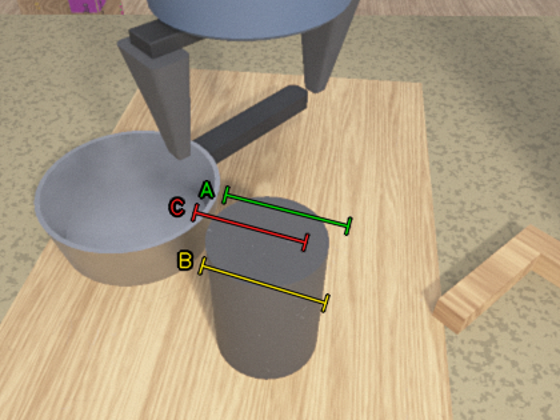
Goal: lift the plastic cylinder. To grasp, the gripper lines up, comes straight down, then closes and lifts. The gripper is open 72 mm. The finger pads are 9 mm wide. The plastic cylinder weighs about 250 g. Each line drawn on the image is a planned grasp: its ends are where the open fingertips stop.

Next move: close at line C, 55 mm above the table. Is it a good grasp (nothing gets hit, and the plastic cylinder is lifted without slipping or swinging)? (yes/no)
no
